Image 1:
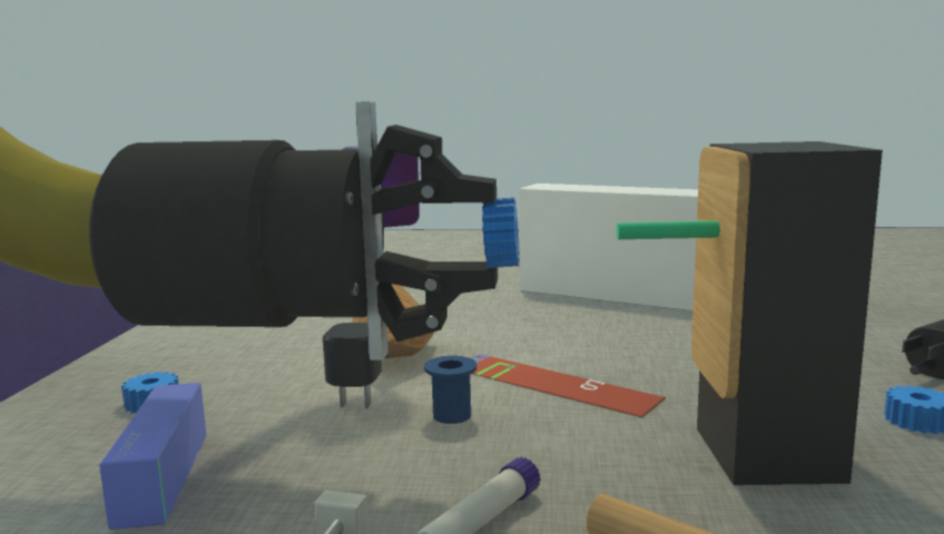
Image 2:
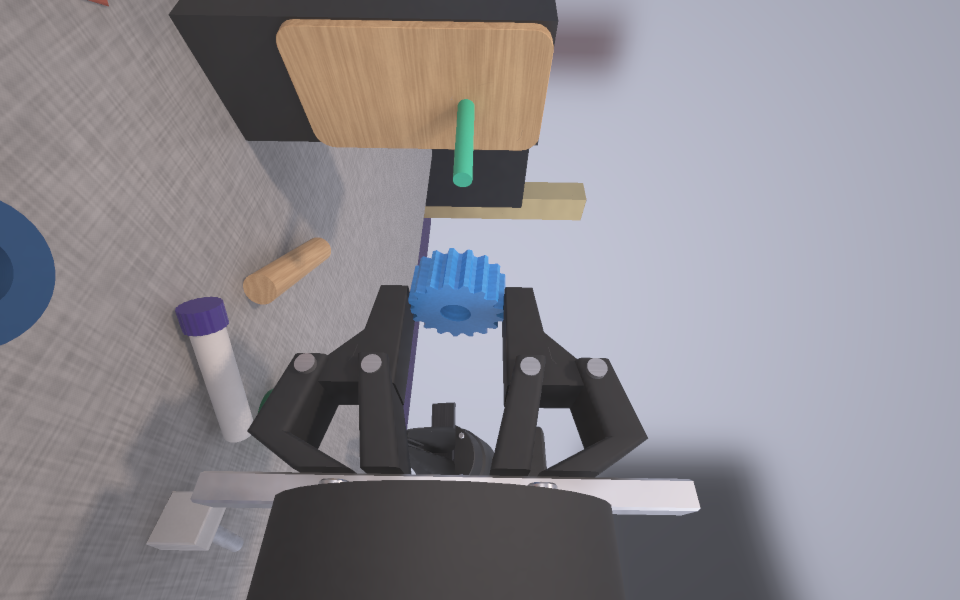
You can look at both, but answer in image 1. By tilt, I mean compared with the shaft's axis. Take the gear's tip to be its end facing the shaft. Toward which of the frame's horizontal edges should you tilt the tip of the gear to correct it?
Toward the bottom edge

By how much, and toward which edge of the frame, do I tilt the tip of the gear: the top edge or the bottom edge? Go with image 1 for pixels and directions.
3° toward the bottom edge

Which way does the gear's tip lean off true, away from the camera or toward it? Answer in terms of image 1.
Toward

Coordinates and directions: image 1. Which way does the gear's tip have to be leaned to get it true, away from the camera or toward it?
Away

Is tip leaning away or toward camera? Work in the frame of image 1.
toward
